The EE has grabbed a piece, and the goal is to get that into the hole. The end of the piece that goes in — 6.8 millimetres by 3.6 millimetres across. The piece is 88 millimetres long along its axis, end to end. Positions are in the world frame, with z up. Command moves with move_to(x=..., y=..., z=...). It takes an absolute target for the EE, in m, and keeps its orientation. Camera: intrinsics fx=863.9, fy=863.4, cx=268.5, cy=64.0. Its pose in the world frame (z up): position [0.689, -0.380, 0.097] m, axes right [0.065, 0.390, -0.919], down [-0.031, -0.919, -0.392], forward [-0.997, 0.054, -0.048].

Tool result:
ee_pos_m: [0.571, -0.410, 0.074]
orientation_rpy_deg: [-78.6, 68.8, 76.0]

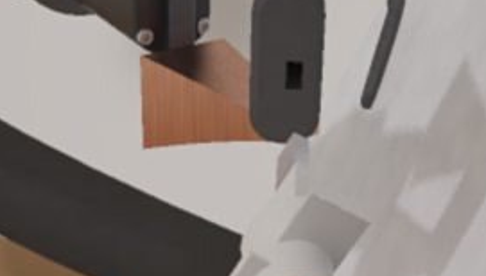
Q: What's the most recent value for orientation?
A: [-78.6, 68.8, 76.0]
